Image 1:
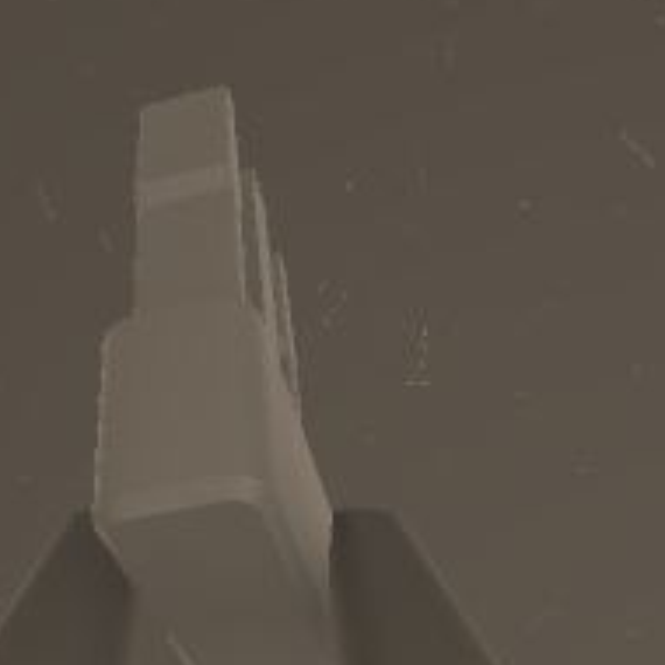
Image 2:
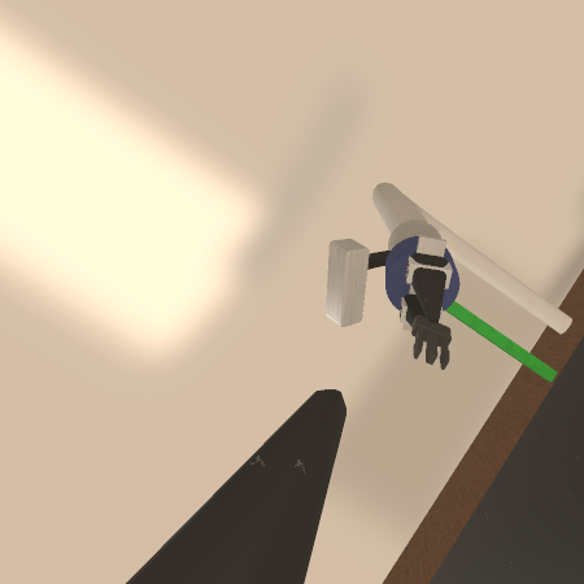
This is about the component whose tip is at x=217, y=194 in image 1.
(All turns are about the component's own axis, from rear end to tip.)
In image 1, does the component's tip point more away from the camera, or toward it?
away

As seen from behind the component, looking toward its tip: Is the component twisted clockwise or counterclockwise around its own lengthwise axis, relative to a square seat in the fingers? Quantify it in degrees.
counterclockwise, 15 degrees

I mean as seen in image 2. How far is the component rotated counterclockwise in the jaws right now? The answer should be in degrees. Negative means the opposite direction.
-15

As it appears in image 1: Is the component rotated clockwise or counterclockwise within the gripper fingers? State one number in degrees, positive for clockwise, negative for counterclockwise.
-15

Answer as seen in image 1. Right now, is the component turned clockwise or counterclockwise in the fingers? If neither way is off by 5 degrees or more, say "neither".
counterclockwise
